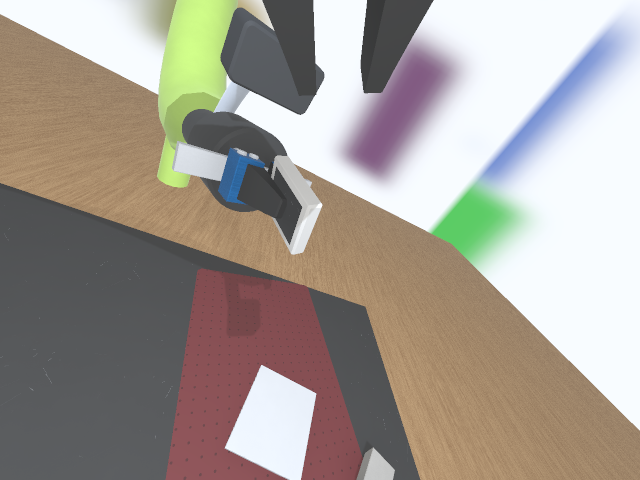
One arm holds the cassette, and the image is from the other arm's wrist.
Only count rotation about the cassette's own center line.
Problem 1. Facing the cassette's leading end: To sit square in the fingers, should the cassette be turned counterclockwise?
No
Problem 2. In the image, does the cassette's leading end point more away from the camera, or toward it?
Toward
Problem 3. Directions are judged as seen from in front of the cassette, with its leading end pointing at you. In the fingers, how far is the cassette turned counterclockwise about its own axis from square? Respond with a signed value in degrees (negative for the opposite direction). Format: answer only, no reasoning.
18
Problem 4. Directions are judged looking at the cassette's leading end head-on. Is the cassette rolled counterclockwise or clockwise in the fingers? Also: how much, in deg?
Counterclockwise, 18°
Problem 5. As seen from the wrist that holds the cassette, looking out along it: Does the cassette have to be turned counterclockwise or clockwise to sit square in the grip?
Counterclockwise
